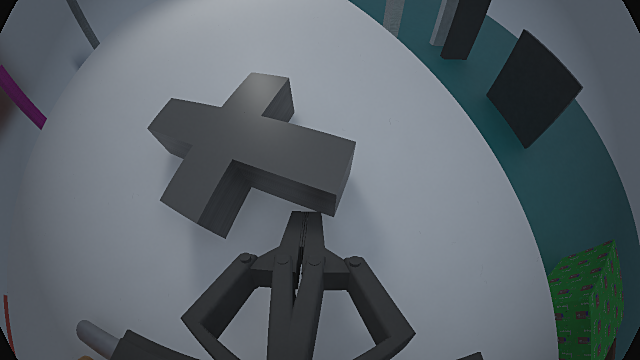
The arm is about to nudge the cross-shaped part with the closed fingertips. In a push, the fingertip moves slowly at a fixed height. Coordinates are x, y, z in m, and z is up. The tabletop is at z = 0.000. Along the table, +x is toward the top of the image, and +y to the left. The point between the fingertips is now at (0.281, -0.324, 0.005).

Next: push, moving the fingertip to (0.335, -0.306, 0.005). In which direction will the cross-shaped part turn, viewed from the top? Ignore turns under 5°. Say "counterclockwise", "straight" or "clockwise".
counterclockwise

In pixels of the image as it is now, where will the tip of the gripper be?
(280, 137)

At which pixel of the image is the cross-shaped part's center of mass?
(235, 147)

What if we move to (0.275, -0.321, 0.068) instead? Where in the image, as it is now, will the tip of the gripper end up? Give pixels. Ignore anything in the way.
(274, 172)
